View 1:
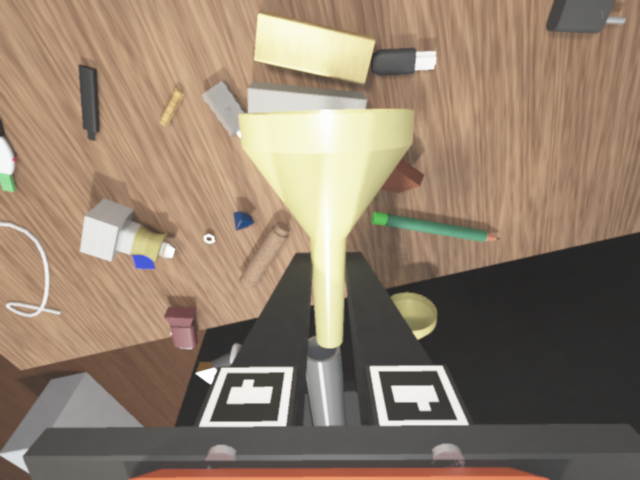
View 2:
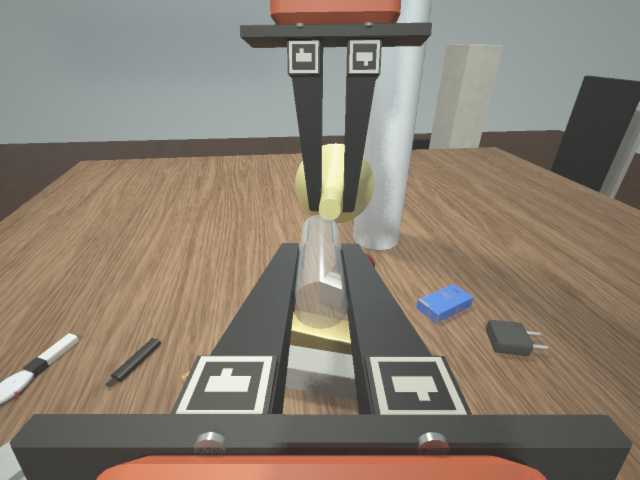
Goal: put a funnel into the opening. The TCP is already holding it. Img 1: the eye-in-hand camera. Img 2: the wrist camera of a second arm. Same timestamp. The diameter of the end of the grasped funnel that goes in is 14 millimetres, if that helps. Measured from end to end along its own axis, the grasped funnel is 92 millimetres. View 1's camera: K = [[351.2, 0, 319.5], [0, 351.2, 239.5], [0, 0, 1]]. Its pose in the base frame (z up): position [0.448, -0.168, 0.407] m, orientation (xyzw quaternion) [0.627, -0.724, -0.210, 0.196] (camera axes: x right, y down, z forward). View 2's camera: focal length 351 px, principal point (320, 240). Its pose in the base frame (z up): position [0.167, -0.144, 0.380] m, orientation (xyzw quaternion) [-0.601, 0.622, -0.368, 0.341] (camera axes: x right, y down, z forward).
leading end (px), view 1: (329, 339)
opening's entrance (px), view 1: (321, 347)
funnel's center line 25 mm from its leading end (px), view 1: (328, 288)
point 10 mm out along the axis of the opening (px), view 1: (318, 331)
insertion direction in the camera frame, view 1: [0.09, 0.89, 0.44]
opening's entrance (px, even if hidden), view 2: (320, 231)
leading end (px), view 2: (329, 209)
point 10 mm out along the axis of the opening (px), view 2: (320, 224)
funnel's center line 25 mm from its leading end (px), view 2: (331, 200)
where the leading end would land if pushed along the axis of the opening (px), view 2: (330, 217)
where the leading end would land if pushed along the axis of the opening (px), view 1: (331, 359)

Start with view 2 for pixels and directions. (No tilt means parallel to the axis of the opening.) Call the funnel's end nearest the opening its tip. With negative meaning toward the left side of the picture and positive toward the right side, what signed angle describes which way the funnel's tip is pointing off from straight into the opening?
-3.8°

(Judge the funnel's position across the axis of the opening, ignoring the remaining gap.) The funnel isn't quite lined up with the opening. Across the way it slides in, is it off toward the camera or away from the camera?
toward

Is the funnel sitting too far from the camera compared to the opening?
No

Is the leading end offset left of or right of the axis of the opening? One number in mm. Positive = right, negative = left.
5

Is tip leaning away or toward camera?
toward

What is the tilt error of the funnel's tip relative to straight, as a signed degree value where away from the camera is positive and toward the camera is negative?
-5.4°

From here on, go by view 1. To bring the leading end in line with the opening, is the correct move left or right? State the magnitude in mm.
4 mm left

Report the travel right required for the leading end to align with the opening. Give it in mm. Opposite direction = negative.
-4
